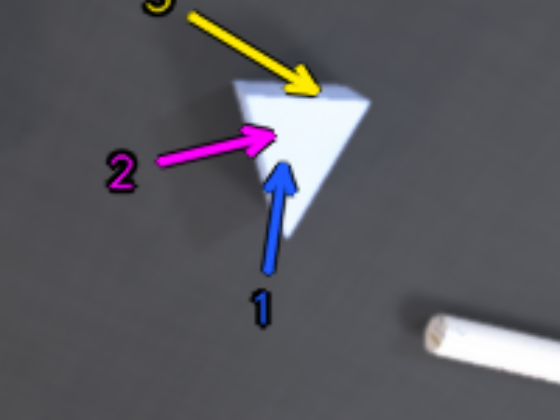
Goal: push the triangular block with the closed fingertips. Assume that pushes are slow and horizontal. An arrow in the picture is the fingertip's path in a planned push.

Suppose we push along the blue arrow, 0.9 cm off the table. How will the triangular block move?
It slides along with almost no turn.
